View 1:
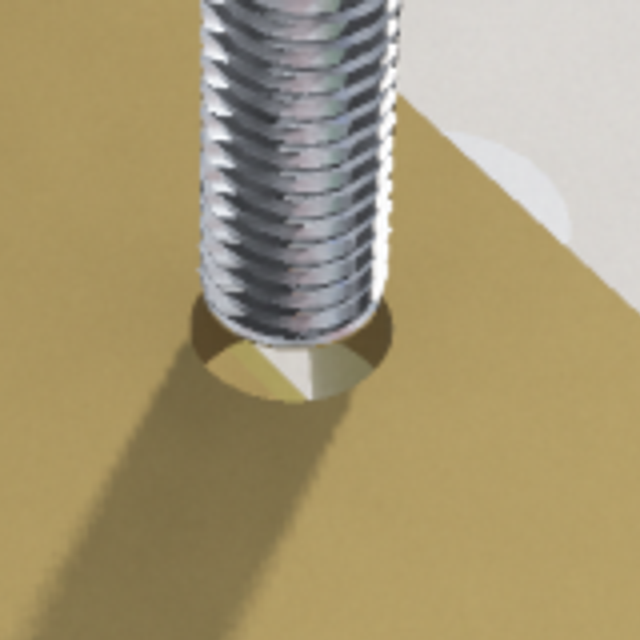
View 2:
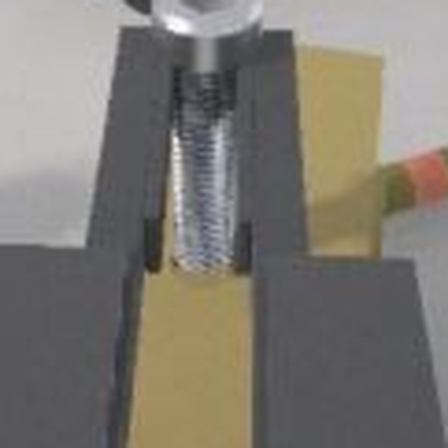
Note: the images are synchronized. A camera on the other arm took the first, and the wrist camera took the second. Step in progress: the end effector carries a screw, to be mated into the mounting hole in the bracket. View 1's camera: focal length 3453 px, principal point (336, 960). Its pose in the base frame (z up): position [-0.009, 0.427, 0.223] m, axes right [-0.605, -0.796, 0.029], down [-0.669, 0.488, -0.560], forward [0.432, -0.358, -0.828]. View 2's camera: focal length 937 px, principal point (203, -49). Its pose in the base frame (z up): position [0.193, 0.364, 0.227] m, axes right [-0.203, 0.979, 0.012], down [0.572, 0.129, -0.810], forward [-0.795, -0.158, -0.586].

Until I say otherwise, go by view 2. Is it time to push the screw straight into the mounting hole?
Yes. It's lined up and straight, so push it straight in.
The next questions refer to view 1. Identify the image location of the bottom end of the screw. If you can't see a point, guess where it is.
(292, 288)
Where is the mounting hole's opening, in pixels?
(291, 326)
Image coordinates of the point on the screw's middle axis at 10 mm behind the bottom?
(296, 146)
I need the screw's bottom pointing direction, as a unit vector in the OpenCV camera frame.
[-0.03, 0.56, 0.83]
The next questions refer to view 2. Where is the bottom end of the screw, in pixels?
(202, 251)
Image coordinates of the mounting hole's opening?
(202, 261)
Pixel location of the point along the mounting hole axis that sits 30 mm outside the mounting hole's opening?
(204, 141)
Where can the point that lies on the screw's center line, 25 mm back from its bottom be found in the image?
(204, 150)
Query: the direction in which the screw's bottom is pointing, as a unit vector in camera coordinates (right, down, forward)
[-0.01, 0.81, 0.58]
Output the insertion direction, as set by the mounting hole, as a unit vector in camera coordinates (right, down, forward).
[-0.01, 0.81, 0.59]
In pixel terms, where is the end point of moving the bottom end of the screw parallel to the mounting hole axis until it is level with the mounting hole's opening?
(202, 261)
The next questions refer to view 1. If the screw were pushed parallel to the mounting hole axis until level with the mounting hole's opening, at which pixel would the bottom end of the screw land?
(291, 326)
